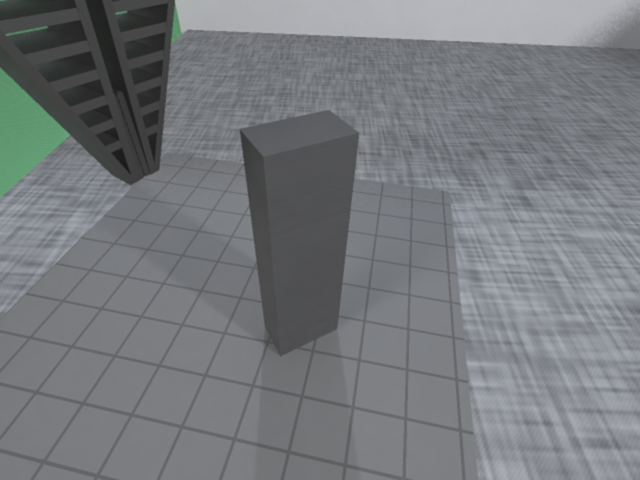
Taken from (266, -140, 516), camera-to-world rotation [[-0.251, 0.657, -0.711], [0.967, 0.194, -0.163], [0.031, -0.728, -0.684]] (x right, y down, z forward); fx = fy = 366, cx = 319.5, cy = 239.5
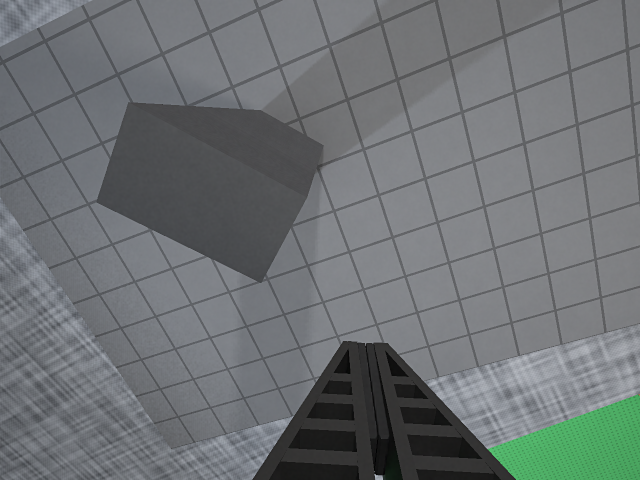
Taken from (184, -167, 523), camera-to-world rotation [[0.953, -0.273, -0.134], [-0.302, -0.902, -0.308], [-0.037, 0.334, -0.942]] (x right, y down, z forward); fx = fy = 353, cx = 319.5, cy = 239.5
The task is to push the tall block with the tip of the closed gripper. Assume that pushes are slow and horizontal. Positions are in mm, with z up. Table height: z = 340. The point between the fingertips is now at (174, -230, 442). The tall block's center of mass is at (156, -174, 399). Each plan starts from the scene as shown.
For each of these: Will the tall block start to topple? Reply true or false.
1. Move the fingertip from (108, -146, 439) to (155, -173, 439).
true
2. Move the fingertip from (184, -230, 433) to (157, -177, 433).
true
